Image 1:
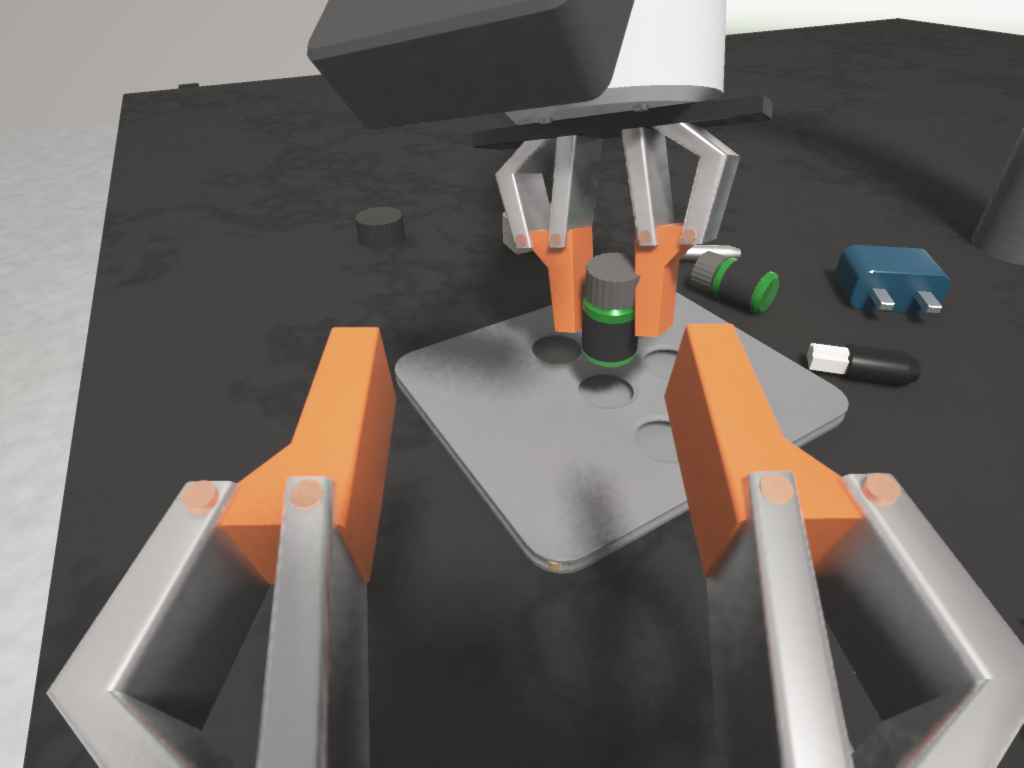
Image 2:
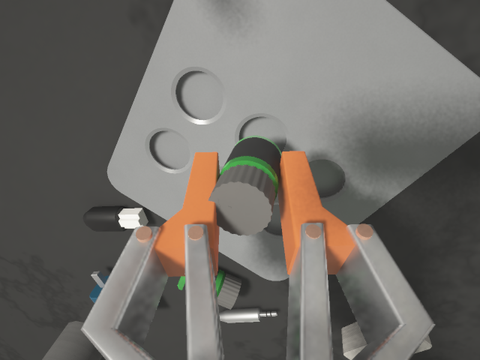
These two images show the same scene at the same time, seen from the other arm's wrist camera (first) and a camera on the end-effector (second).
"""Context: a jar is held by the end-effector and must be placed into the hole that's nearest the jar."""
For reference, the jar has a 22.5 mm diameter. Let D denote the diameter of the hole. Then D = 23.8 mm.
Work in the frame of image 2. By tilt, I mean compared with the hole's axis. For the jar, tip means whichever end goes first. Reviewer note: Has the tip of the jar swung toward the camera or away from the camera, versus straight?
The tip has swung 4° away from the camera.

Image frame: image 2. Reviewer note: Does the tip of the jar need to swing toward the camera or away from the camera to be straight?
The tip needs to swing 4° toward the camera.

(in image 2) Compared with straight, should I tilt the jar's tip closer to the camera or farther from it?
Closer to the camera.
